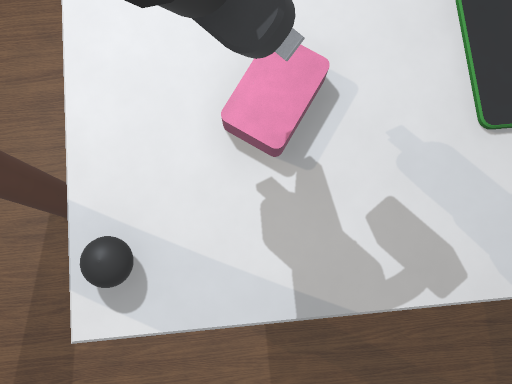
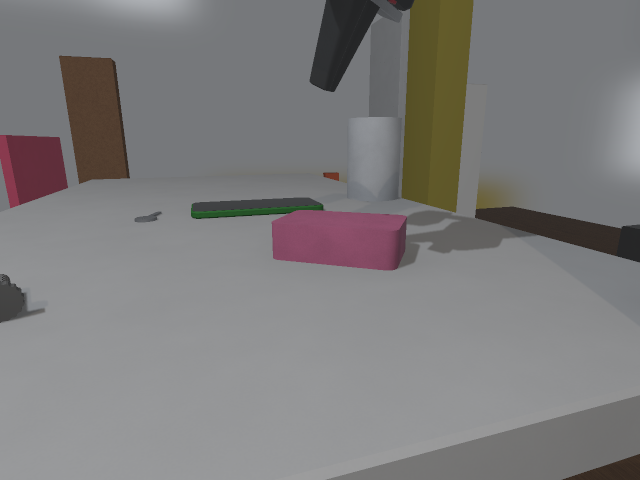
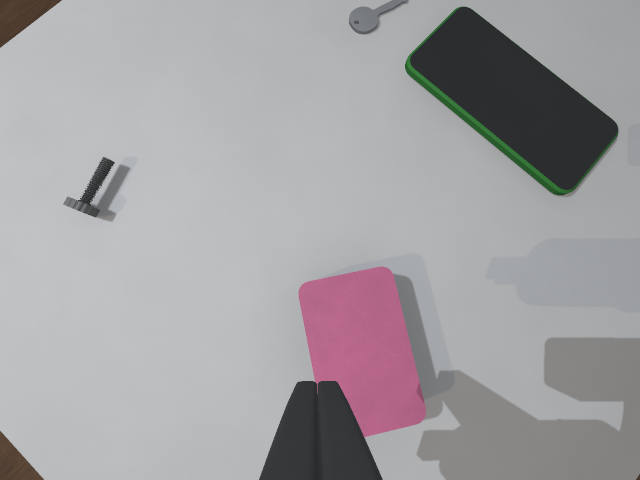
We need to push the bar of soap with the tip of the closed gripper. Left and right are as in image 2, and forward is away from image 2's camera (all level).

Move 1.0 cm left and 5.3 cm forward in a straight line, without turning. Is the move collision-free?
Yes
